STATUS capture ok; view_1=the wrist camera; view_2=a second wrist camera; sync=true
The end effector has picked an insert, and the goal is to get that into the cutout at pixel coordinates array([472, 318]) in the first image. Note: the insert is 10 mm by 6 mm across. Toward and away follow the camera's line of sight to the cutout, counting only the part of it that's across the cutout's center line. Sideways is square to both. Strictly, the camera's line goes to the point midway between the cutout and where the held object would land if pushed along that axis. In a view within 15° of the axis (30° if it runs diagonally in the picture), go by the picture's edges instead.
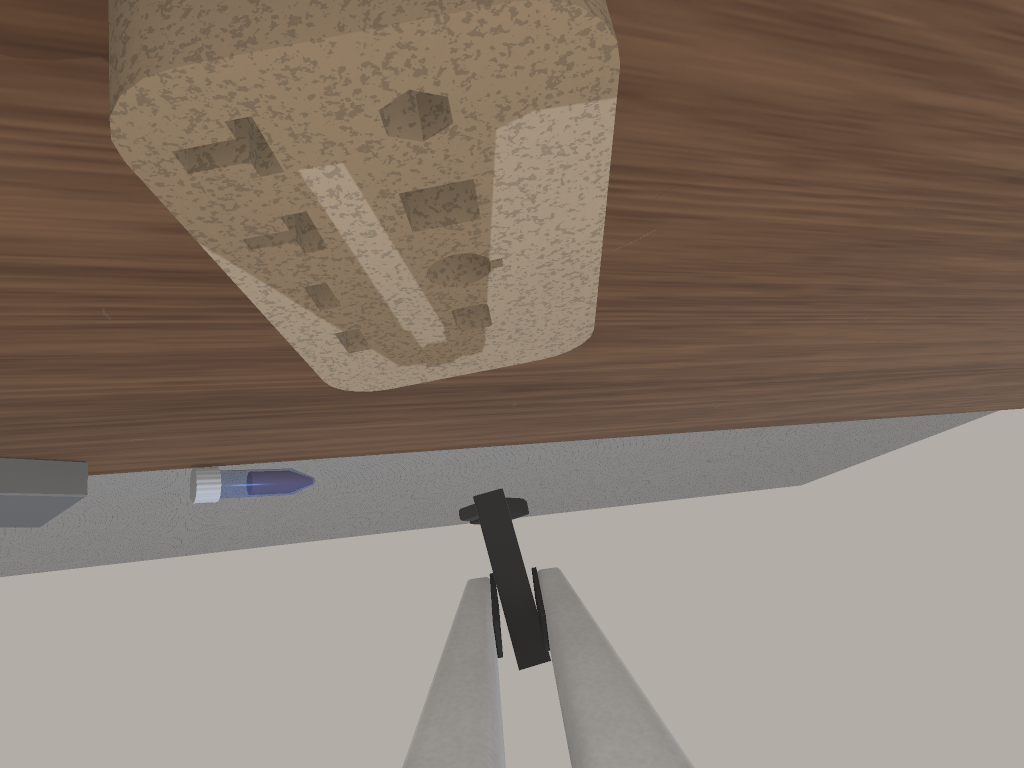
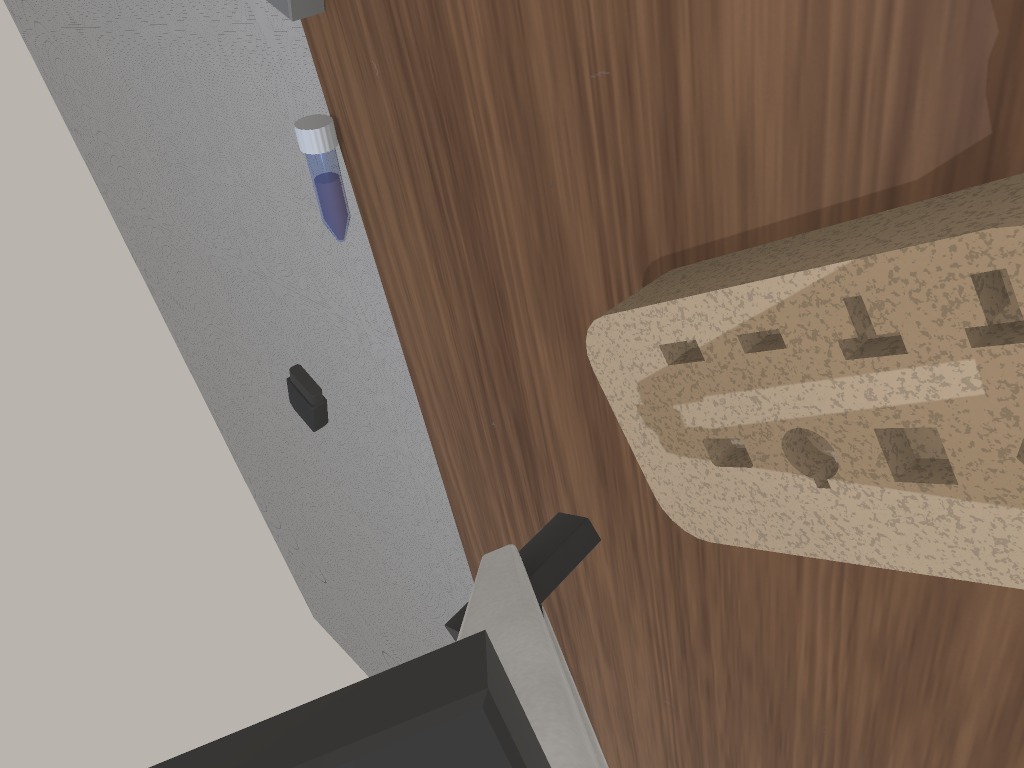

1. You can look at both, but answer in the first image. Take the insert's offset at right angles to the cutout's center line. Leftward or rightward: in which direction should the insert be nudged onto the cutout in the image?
Rightward

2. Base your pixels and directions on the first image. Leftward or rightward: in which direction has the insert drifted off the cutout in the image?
Leftward

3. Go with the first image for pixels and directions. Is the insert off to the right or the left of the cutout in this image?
The left

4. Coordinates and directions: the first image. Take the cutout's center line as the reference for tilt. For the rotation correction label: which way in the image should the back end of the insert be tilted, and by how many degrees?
Left, 5°

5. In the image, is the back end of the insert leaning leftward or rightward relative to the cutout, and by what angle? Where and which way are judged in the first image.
Rightward, 5°

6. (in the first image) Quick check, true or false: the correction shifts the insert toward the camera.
True

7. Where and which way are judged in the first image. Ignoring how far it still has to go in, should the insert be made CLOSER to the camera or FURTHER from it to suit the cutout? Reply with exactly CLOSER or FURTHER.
CLOSER

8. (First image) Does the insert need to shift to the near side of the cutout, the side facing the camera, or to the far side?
near
